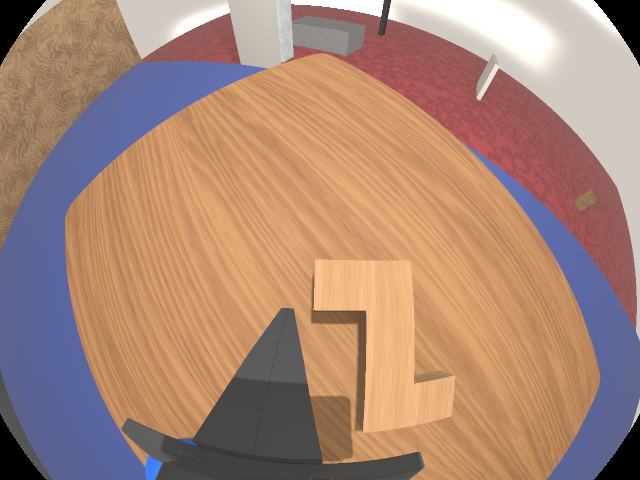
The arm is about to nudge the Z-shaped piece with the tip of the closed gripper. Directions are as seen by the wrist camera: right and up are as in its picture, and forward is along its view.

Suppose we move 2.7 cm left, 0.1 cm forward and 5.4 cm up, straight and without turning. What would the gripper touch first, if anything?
Nothing

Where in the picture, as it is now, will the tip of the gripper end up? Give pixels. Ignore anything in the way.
(240, 223)

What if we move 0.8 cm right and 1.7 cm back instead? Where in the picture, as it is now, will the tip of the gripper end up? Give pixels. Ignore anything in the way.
(299, 329)

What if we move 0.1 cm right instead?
(290, 318)
